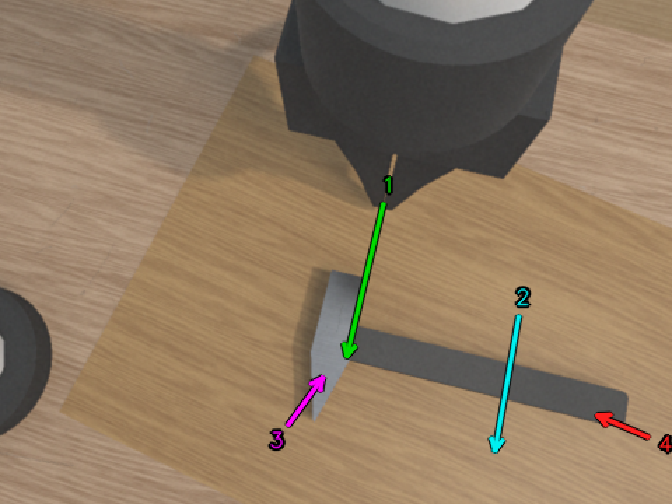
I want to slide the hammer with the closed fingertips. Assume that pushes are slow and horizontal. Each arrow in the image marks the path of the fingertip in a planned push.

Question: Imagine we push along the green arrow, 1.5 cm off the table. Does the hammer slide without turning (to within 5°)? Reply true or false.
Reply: true
